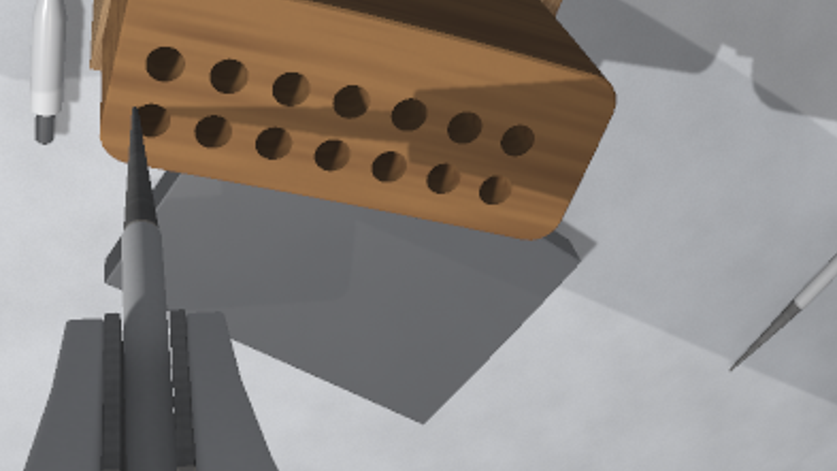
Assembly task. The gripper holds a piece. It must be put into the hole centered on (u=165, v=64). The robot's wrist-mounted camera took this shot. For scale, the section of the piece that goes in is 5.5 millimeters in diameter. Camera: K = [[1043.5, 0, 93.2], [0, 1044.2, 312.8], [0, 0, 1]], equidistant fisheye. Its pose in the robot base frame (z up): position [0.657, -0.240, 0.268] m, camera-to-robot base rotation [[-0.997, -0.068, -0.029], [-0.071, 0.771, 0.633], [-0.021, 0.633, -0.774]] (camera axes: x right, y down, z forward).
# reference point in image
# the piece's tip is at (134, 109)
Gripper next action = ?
Shift the piece 5.9 mm right and 8.7 mm to the near side. Then guide it straight in.
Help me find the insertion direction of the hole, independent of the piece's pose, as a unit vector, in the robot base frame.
[0.00, 0.00, -1.00]
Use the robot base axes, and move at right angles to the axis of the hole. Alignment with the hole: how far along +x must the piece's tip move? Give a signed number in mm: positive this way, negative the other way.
-4.5
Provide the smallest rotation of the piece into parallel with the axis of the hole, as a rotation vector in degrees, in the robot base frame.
[2, 1, 0]
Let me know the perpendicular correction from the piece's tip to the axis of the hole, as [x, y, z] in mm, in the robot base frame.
[-4.5, -9.5, 0.0]
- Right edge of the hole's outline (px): (185, 63)
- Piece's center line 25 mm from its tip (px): (138, 186)
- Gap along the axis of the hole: 0.2 mm
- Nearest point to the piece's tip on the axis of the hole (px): (165, 64)
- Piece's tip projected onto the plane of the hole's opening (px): (134, 108)
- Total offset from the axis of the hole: 10.5 mm
